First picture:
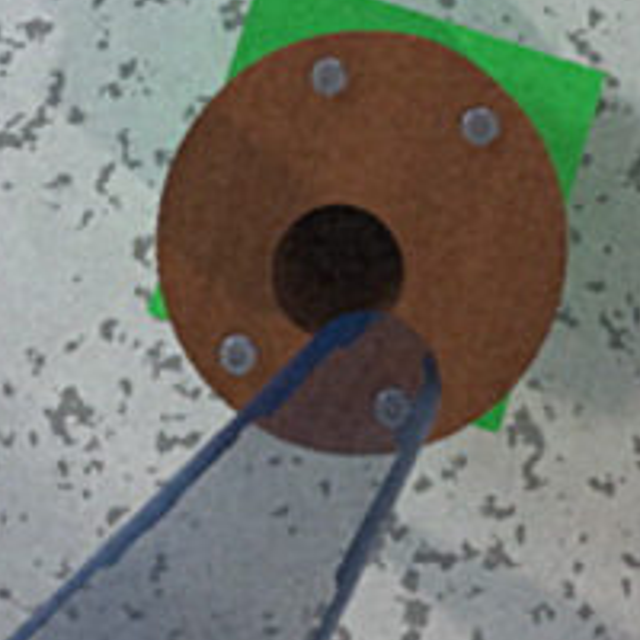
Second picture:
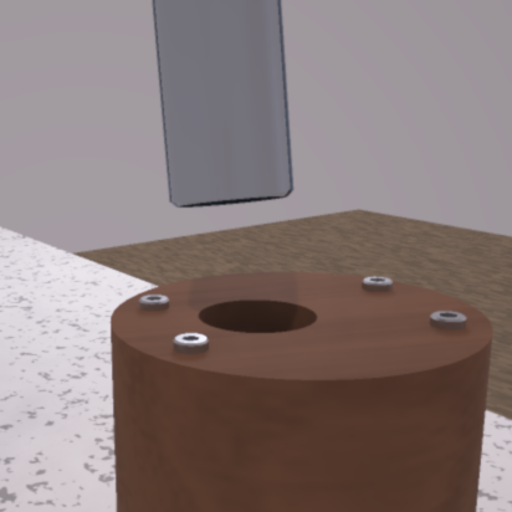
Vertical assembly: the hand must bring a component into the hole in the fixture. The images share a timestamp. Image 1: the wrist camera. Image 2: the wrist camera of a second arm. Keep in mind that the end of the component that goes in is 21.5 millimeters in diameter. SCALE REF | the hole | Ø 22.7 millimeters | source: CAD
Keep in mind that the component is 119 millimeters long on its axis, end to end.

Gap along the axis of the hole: 0.0244 m
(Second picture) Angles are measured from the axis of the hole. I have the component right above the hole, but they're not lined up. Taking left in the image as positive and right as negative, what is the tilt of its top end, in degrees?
5°
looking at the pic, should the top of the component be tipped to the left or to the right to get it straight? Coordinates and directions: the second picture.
right
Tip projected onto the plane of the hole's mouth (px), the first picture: (378, 342)
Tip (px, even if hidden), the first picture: (370, 384)
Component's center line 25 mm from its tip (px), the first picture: (331, 439)
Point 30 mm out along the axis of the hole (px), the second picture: (259, 160)
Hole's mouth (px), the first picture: (337, 272)
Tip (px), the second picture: (231, 201)
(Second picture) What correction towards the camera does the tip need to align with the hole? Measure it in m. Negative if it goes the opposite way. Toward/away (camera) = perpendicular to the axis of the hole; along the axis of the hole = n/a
-0.0125
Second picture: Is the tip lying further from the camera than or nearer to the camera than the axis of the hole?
Nearer
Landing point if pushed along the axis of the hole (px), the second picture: (230, 334)
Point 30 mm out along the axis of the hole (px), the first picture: (320, 313)
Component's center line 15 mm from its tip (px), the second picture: (224, 114)
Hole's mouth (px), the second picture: (257, 315)
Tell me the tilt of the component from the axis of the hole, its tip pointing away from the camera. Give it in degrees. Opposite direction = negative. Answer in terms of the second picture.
-7
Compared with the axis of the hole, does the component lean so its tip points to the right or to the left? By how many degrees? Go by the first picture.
8° right
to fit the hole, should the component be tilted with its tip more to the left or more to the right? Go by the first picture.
left
